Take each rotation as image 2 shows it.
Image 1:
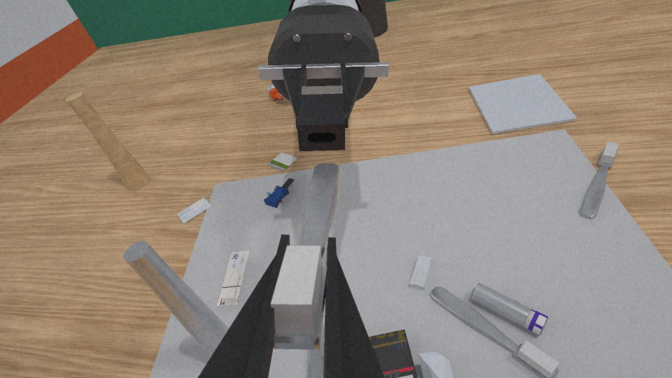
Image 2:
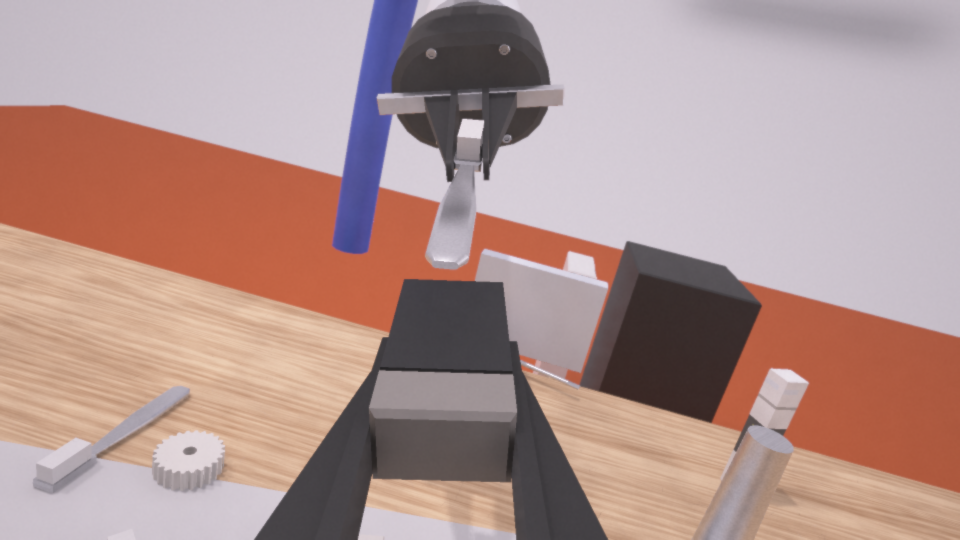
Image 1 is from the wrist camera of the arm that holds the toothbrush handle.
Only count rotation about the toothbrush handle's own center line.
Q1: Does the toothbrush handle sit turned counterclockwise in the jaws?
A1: no
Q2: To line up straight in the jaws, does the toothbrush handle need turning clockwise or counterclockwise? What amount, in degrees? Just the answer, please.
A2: 6.8° counterclockwise
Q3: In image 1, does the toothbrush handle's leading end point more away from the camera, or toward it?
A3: away
